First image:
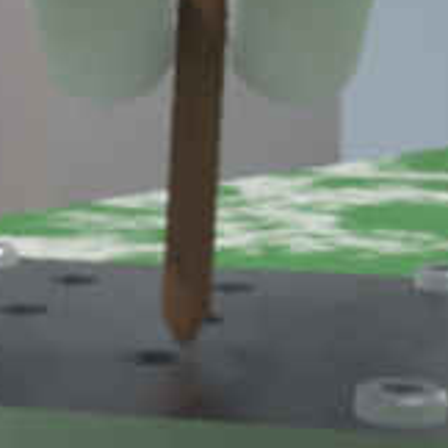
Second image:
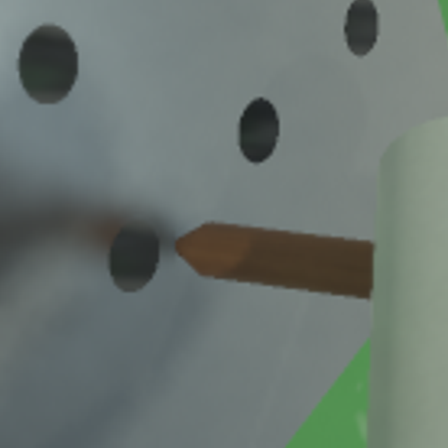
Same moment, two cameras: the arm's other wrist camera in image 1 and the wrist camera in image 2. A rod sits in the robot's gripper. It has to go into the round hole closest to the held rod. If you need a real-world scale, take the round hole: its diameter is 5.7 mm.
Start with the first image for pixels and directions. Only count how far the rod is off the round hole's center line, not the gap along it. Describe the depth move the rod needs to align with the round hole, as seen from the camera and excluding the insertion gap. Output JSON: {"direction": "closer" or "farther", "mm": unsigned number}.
{"direction": "closer", "mm": 4}

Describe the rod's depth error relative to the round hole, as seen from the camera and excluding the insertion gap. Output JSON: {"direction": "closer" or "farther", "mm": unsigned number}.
{"direction": "farther", "mm": 4}

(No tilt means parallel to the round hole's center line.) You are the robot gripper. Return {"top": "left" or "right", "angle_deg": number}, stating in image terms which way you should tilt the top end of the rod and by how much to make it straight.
{"top": "left", "angle_deg": 2.5}

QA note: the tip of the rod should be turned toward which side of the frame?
Right

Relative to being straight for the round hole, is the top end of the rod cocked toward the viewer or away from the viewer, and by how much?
Away from the viewer, 3.7°
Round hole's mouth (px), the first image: (150, 358)
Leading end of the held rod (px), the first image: (184, 343)
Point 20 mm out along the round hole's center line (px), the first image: (153, 129)
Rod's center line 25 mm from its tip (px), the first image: (199, 63)
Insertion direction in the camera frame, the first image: [-0.01, 1.00, 0.08]
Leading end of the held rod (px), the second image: (180, 245)
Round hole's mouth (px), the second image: (134, 256)
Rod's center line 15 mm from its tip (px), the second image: (342, 266)
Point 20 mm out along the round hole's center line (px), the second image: (348, 293)
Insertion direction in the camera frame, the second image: [-0.91, -0.13, 0.39]
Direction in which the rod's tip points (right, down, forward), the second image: [-0.94, -0.11, 0.32]
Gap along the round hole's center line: 1 mm
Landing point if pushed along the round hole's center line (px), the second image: (174, 244)
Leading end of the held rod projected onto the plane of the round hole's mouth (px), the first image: (184, 349)
